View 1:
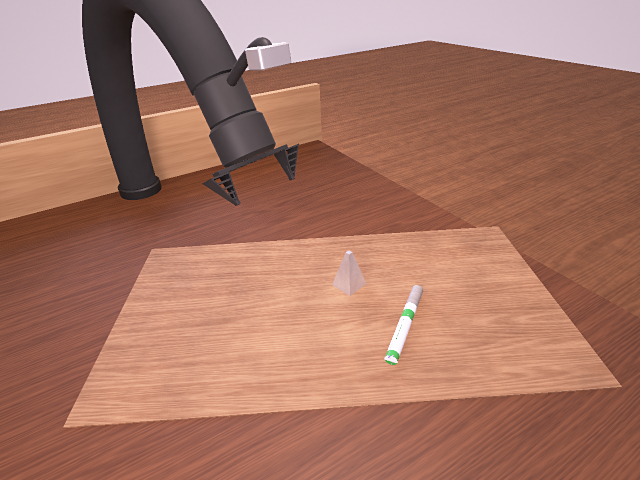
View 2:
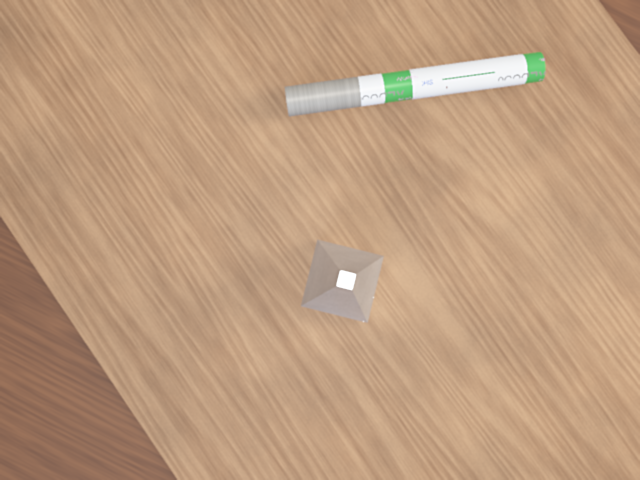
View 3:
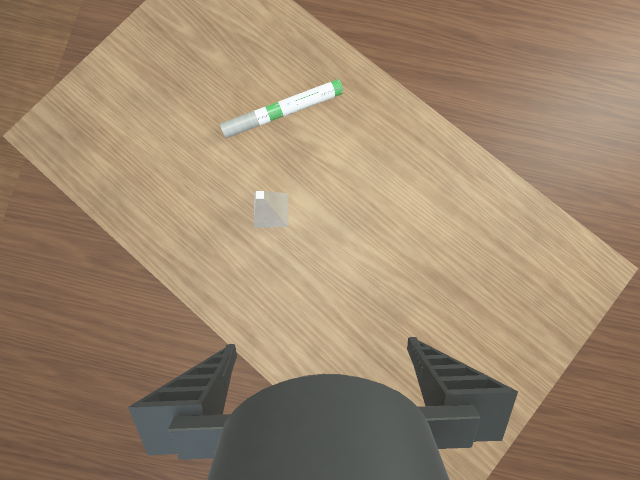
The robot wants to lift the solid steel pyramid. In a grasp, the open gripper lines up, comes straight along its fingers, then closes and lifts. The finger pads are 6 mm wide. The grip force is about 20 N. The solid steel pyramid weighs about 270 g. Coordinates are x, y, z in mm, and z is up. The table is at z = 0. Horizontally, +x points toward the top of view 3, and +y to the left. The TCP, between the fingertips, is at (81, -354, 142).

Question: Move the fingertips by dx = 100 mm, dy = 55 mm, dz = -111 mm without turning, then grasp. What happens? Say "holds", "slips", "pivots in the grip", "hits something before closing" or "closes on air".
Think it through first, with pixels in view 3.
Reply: Open fingertips: (216, 215) and (314, 212)
Their height above the table: 31 mm
Way in: clear.
The fingers overlap it by 3 mm from their tips.
Width at the pads: 21 mm
Once gripped, the pads press on it about 20° from head-on.
Weight: about 270 g
Center of mass: (268, 206)
The pads can hold that.
Answer: holds

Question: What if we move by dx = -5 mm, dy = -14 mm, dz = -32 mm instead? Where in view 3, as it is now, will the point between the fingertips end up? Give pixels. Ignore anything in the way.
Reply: (341, 342)

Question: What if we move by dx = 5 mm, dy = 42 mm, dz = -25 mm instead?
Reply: (257, 328)
